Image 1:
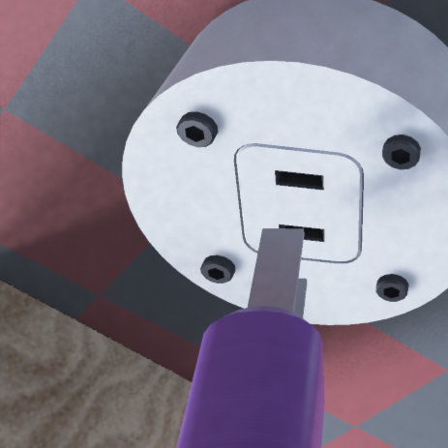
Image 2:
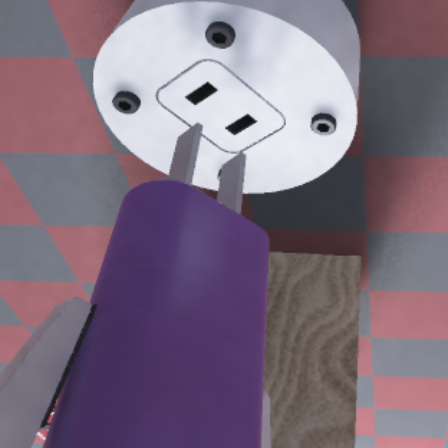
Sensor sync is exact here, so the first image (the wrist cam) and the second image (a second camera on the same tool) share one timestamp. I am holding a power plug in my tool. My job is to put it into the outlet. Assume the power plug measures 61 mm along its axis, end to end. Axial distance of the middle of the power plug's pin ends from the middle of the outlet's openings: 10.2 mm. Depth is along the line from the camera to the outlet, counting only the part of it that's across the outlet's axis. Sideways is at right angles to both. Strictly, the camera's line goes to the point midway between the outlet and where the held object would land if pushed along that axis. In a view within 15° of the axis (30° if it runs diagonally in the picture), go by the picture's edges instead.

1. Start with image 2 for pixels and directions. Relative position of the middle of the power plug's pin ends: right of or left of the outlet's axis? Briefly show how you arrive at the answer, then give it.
Tip at (213, 144), outlet at (221, 109)
Gap along the axis ≈ 10.2 mm
Pushed straight in, it lands at (224, 111)
Its miss has a component of 3.4 px right
Scale that way ≈ 4.29 px/mm
Offset = 3.4 / 4.29 = 0.8 mm
=> Right
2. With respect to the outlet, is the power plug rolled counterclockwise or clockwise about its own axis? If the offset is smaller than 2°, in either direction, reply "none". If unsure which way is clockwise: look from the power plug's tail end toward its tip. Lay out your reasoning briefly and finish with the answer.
Across its tip, its midline runs from (188, 128) to (236, 160)
Matched to the outlet, that would run from (188, 128) to (236, 160)
So it's rolled about 0°
=> none
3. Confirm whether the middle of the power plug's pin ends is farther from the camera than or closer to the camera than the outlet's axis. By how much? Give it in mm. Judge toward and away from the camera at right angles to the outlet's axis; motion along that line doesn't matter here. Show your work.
Image 2: tip at (213, 144), outlet at (221, 109)
Image 1: tip at (286, 255), outlet at (300, 207)
Let g be the gap along the axis, d the offset away from image 2's camera, and s the offset to the right in image 2
s ≈ 0.8 mm
In image 2 it looks 7.8 mm out along the axis: 0.74 g + 0.68 d = 7.8
In image 1 it looks 0.3 mm across the axis (right is positive): -0.71 d + 0.7 s = 0.3
Solving: g = 10.2 mm, d = 0.4 mm
=> Farther, 0.4 mm
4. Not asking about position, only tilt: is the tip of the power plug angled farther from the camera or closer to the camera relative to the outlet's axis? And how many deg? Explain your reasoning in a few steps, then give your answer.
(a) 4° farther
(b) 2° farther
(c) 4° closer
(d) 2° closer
If it were straight, the power plug would be seen about 51° from end-on
It's seen about 47° from end-on
Its tail end leans 51 - 47 = 4° closer to the camera, so its tip points farther from the camera
=> a
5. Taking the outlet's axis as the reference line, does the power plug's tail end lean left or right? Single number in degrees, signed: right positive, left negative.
7
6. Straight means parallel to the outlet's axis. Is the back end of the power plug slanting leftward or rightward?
It slants rightward.
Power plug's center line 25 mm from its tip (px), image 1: (263, 405)
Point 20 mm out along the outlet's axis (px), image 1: (268, 301)
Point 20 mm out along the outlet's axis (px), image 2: (197, 179)
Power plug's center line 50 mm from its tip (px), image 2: (167, 410)
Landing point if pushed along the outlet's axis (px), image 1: (301, 211)
